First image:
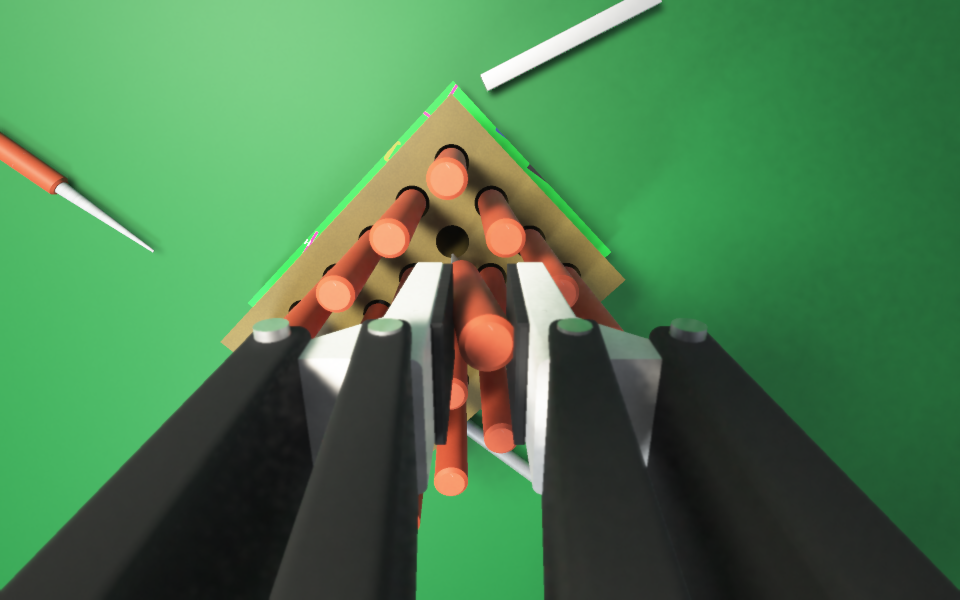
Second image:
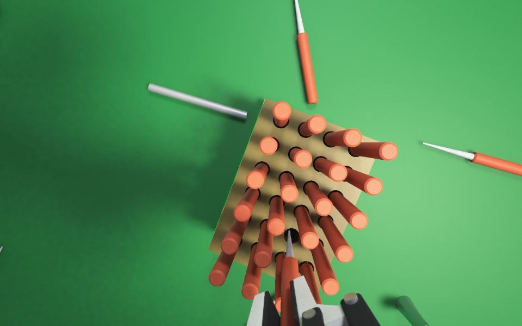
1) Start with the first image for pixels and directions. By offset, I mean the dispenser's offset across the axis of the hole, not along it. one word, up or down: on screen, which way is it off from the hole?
down
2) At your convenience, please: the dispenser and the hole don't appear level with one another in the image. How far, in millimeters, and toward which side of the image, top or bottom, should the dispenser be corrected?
Toward the top, 5 mm
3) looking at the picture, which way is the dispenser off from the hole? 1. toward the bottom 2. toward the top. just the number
1
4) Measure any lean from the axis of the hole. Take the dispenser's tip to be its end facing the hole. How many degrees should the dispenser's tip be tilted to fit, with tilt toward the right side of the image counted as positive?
4°
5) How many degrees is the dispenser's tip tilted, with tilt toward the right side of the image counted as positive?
-4°
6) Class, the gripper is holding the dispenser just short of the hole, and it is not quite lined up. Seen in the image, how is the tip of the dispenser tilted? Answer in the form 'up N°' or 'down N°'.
down 6°
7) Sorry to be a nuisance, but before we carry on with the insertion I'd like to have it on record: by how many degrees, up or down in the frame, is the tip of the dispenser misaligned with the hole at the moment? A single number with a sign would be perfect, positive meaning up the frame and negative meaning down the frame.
-6°
